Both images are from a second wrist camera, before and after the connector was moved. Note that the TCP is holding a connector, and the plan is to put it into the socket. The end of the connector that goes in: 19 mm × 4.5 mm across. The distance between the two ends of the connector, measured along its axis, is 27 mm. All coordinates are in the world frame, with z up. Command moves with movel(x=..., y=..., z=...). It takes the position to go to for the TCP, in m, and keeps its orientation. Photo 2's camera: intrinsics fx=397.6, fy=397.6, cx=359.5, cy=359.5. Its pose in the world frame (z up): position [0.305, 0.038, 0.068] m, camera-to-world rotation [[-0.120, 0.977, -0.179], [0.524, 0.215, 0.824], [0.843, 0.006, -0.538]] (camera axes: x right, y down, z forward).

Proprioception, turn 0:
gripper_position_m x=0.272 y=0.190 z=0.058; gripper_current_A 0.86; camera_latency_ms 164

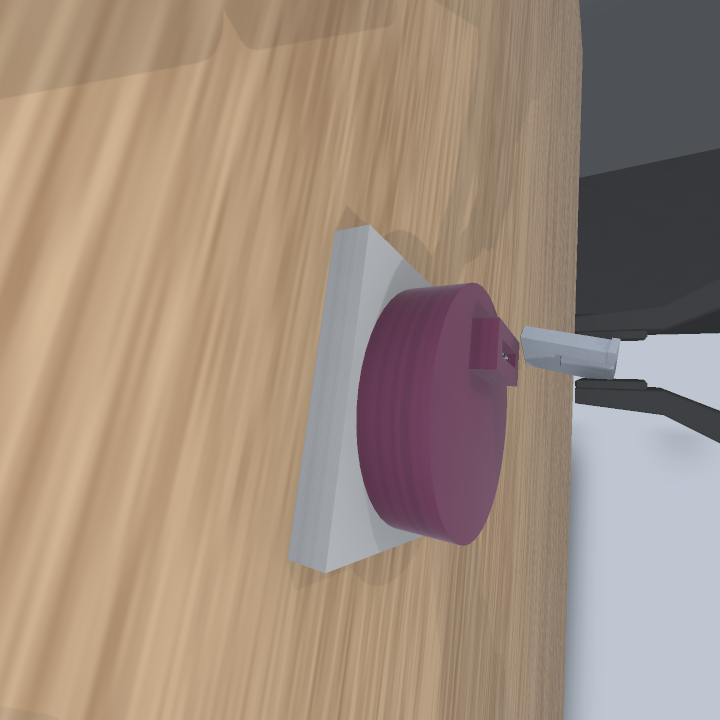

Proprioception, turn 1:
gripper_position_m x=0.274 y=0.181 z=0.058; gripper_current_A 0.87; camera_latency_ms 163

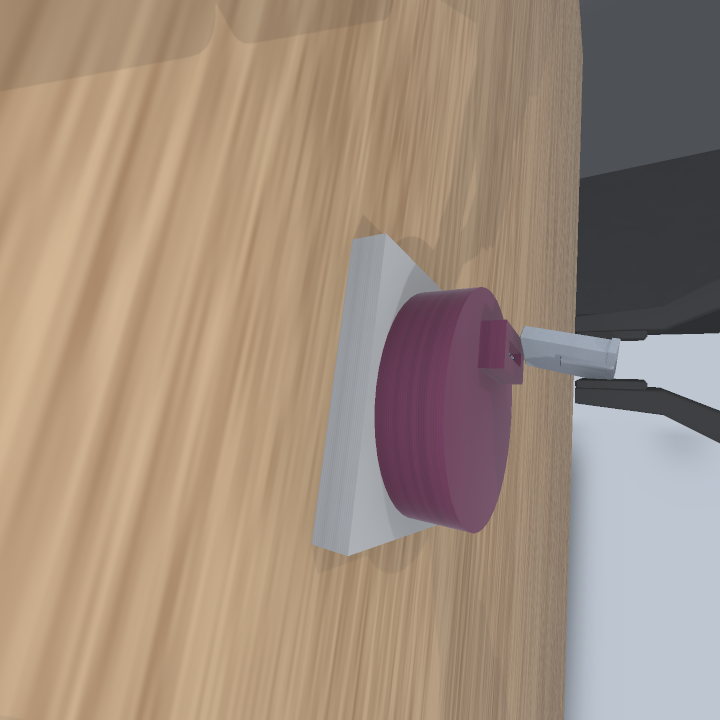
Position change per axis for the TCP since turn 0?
x=0.002 y=-0.009 z=0.000
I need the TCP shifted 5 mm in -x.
movel(x=0.269, y=0.181, z=0.058)
